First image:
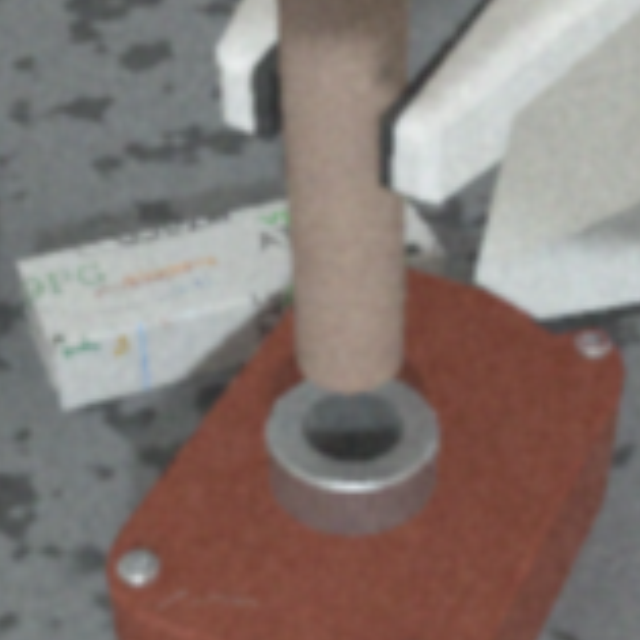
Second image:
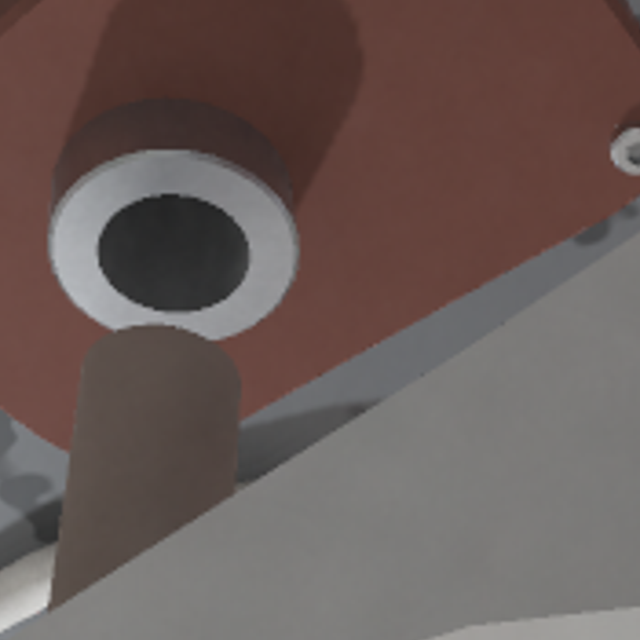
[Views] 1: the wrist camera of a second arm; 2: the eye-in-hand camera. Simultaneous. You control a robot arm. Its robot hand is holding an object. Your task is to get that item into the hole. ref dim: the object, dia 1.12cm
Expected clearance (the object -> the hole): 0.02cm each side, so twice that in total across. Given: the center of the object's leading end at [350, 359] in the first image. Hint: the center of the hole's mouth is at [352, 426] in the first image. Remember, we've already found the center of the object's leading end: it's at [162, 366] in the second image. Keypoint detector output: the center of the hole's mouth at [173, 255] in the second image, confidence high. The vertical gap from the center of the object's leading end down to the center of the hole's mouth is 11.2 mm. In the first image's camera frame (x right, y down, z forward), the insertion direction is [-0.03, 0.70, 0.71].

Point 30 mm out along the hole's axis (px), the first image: [354, 204]
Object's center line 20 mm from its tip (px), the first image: [347, 220]
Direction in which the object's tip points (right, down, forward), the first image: [-0.01, 0.61, 0.79]
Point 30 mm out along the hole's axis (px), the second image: [174, 559]
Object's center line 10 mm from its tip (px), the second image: [151, 478]
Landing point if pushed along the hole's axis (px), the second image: [161, 268]
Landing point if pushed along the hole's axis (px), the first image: [349, 436]

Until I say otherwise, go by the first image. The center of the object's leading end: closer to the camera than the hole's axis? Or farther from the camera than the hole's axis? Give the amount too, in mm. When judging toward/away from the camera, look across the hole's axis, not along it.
1.6 mm closer

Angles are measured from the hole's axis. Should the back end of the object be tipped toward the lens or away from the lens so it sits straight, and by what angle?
Away from the lens, 7°

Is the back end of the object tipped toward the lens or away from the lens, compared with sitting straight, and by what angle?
Toward the lens, 7°
